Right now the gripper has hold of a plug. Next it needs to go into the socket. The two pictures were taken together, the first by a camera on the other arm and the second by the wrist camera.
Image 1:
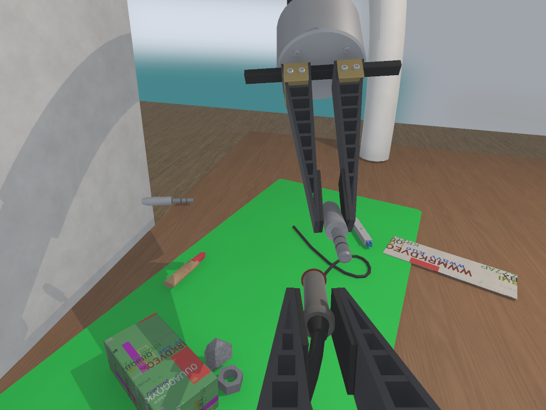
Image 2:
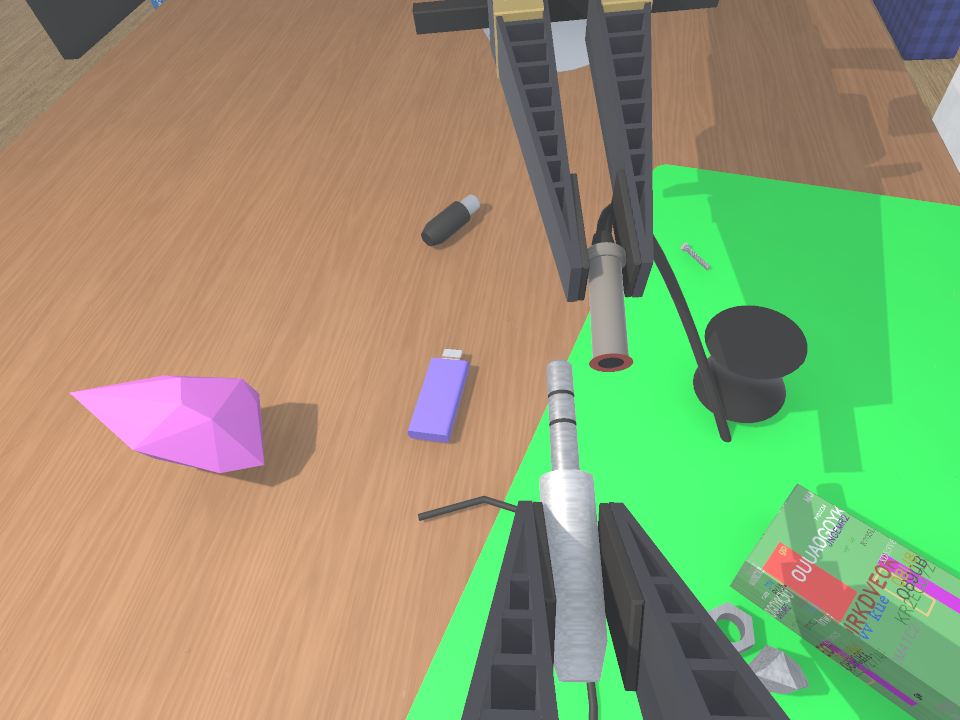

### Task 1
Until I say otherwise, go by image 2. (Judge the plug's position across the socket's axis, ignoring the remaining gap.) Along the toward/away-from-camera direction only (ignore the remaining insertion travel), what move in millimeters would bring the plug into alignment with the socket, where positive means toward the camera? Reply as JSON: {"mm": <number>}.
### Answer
{"mm": -10.8}

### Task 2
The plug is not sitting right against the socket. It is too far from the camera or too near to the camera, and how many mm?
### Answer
Too near to the camera, by 10.8 mm.

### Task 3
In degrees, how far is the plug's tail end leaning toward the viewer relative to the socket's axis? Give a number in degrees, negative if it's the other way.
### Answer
5

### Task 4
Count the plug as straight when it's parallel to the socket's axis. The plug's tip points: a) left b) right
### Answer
a
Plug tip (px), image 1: [345, 258]
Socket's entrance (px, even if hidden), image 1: [313, 280]
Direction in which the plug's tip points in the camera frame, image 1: [-0.04, 0.33, -0.94]
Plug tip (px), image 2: [558, 363]
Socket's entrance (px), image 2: [610, 363]
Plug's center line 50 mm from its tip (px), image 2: [572, 571]
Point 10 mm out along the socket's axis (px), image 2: [613, 398]
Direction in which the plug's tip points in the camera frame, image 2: [0.01, -0.86, 0.51]
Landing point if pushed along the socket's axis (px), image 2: [558, 347]
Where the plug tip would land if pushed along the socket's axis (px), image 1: [346, 262]
